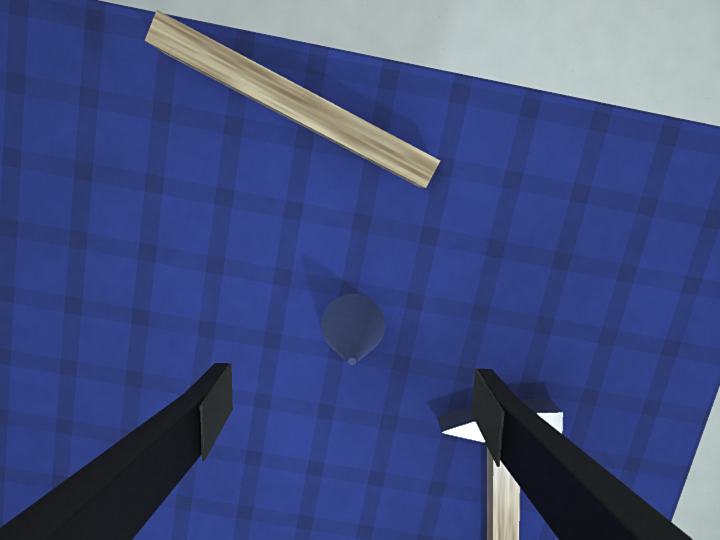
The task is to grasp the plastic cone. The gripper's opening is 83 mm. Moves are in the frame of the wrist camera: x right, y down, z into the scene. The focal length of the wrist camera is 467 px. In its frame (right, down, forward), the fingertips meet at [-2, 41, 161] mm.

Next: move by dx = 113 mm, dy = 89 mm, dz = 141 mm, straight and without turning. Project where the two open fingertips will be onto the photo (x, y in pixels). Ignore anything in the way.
[467, 470] and [595, 472]

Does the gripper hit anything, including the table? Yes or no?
No
